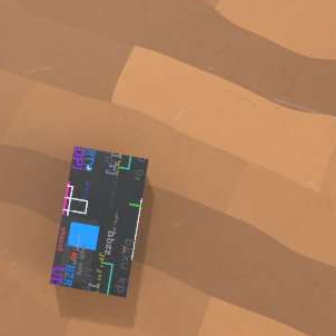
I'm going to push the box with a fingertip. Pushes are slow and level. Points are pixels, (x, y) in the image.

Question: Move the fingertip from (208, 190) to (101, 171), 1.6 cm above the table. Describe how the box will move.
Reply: It slides, and turns counterclockwise by about 45° (seen from above).
